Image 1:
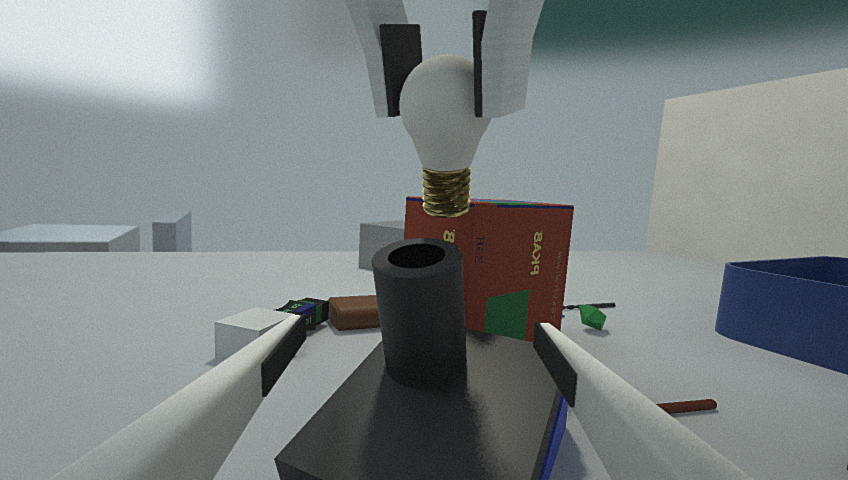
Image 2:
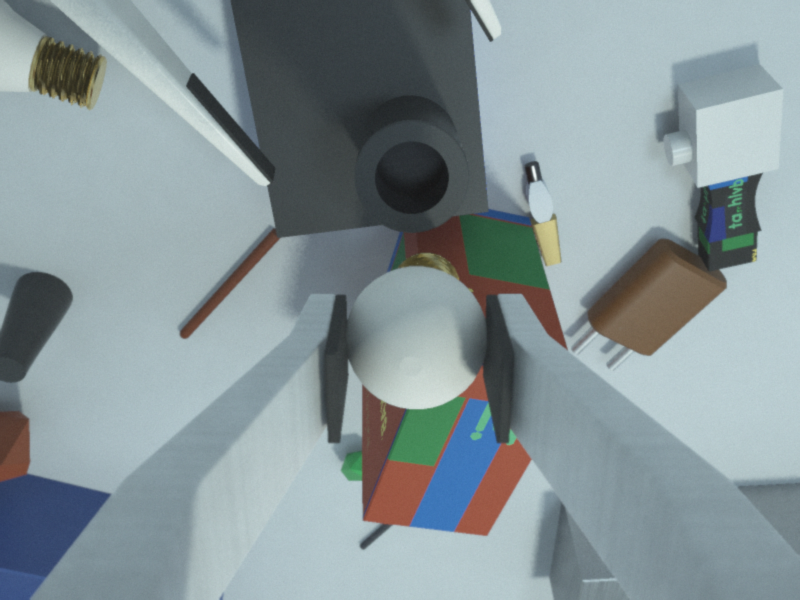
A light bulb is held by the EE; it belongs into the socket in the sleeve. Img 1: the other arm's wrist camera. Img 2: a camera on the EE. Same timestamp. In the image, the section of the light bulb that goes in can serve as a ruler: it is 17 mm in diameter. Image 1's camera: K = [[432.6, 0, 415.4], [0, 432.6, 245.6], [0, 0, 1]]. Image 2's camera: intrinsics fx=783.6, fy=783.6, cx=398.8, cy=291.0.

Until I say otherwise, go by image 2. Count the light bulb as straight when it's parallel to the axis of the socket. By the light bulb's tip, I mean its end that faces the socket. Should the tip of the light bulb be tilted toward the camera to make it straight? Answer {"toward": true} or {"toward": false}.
{"toward": true}
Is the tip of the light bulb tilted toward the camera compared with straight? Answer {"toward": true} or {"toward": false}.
{"toward": false}
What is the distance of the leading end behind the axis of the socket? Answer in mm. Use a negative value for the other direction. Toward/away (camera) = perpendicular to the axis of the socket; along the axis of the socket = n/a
25.5
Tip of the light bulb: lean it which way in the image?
Left
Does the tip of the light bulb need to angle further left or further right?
Further left
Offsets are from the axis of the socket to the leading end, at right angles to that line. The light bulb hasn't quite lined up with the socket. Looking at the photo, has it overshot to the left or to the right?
It has overshot to the right.
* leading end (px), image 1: (446, 208)
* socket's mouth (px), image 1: (416, 255)
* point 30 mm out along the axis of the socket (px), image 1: (408, 160)
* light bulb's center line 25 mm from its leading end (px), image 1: (446, 139)
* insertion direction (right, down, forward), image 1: [0.08, 0.91, 0.40]
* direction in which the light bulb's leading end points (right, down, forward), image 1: [0.04, 0.87, 0.49]
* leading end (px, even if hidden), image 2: (426, 283)
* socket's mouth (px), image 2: (411, 178)
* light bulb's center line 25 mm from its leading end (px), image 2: (419, 319)
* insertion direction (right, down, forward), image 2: [0.00, -0.38, 0.93]
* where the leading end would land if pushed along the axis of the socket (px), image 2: (425, 273)
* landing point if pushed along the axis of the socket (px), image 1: (447, 226)
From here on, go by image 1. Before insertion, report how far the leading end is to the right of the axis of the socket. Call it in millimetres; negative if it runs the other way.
11.0
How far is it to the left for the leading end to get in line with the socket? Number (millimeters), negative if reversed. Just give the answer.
11.0
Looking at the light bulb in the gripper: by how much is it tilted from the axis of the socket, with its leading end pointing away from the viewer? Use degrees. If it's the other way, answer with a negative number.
5
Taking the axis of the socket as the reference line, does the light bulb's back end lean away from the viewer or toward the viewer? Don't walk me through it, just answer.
toward
